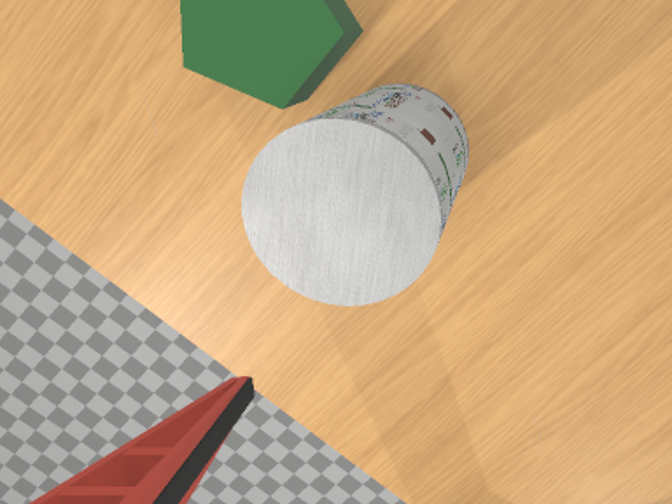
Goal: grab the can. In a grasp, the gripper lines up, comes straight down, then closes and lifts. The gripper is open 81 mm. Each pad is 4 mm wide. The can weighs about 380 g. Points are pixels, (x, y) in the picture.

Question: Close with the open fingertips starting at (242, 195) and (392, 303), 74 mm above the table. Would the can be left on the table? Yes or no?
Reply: Yes
